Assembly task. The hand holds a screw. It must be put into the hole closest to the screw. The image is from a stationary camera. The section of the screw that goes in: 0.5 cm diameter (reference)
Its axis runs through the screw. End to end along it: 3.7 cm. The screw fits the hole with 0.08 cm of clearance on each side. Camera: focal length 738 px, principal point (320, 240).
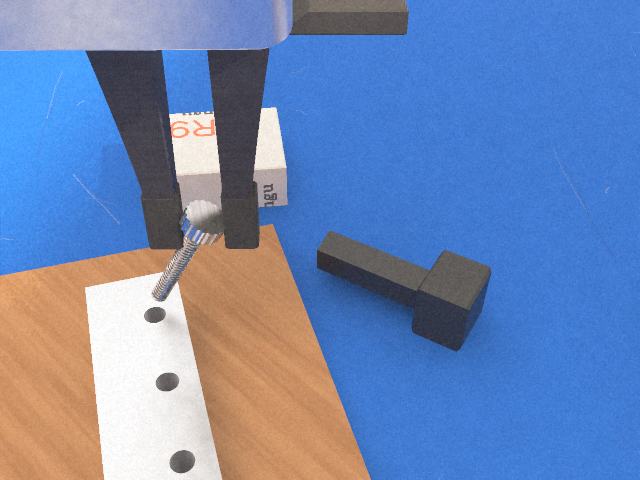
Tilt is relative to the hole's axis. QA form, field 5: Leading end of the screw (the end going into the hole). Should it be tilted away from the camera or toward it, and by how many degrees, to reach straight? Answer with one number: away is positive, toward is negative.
-12°

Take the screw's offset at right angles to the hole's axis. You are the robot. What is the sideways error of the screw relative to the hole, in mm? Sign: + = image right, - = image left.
+2 mm

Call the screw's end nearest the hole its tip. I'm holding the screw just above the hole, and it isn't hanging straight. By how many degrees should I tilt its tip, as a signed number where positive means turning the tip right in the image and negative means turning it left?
26°

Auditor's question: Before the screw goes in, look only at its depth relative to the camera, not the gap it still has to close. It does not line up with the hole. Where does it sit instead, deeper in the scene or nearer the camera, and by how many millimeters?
Deeper in the scene, 2 mm

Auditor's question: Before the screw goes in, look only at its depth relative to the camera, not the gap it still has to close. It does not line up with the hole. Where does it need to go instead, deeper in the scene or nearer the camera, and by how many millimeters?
Nearer the camera, 2 mm
